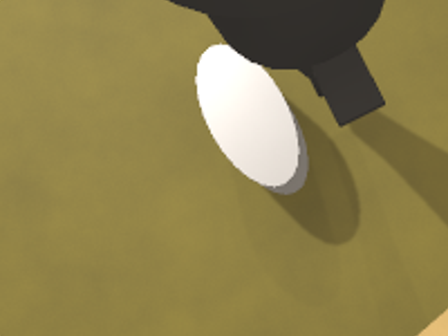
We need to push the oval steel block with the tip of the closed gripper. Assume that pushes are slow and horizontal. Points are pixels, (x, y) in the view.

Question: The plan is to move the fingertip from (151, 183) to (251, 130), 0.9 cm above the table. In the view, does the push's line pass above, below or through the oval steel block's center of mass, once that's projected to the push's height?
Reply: Through it

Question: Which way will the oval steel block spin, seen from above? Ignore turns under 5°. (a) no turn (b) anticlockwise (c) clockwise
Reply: a
